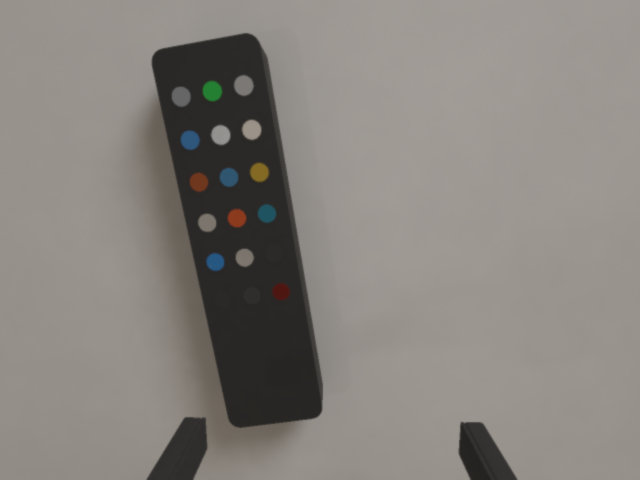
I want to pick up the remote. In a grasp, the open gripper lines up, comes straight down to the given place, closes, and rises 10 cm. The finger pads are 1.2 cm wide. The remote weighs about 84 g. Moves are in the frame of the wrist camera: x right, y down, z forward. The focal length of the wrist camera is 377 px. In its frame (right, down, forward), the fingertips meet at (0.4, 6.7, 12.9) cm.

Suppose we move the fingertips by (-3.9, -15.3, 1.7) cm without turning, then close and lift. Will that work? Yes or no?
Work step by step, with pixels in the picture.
Open fingertips: (120, 17) and (342, 14)
Their height above the table: 0.6 cm
Way in: clear.
Between the pads: nothing. They close 0.4 cm to the side of it.
Answer: No

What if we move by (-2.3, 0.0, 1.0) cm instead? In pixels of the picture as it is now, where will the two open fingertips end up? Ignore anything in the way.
(152, 418) and (384, 422)

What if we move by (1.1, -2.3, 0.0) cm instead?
(239, 366) and (492, 370)

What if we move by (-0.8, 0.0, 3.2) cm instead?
(209, 394) and (410, 397)

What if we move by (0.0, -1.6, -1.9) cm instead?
(187, 411) and (483, 417)

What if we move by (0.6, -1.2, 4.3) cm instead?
(248, 359) and (437, 361)

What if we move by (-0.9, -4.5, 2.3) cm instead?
(202, 291) and (415, 293)
